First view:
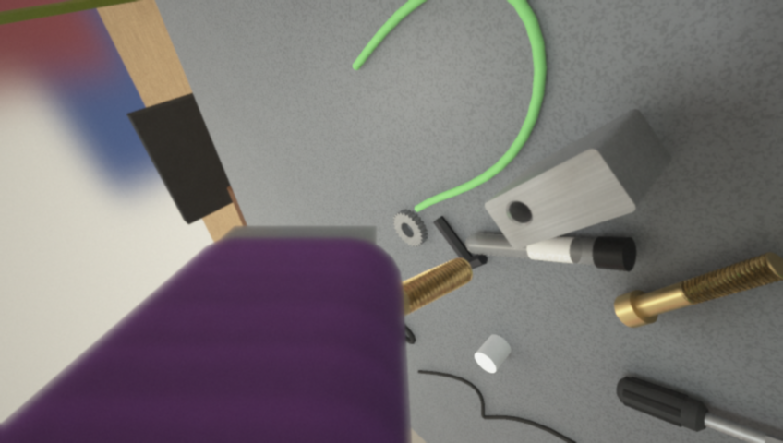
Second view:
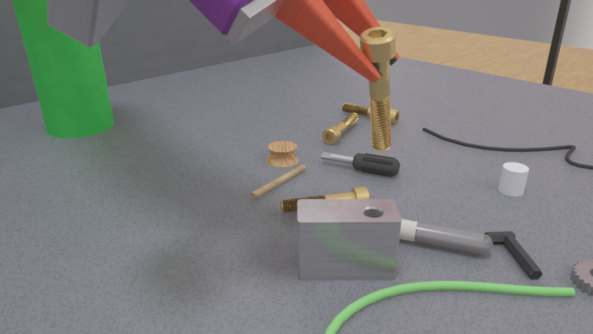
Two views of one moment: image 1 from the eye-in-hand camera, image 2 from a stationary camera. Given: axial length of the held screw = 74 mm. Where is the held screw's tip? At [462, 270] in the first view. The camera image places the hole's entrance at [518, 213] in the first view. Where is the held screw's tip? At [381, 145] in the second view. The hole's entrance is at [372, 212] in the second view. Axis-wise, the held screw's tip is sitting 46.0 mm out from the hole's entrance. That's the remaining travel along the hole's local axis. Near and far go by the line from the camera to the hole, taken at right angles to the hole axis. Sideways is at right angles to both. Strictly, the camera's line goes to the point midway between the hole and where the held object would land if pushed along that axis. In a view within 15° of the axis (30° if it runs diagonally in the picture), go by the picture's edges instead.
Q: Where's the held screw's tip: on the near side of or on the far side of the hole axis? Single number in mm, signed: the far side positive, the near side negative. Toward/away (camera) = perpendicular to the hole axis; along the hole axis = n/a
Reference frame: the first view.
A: 3

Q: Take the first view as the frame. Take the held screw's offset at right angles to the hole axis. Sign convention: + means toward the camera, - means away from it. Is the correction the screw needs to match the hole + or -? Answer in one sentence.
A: The correction is +.

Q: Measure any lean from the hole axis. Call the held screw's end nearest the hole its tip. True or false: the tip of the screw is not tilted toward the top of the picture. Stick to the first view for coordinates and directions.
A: True

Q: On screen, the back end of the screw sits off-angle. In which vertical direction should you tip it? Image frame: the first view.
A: Down

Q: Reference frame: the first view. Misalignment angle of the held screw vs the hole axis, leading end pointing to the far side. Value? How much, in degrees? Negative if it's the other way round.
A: 12

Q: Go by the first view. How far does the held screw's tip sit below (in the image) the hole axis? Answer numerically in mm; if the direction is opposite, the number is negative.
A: 1

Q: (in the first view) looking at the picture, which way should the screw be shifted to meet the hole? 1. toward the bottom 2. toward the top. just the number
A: 2
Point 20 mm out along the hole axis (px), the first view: [496, 234]
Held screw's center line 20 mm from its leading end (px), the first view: [430, 285]
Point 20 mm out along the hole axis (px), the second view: [374, 184]
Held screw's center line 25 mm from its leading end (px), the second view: [380, 112]
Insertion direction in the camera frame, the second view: [0.00, 0.90, 0.43]
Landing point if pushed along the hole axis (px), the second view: [376, 210]
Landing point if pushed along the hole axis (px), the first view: [517, 218]

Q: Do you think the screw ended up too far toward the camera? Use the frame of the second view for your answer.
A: No

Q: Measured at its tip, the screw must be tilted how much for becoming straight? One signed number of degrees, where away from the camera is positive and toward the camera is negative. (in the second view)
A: -16°
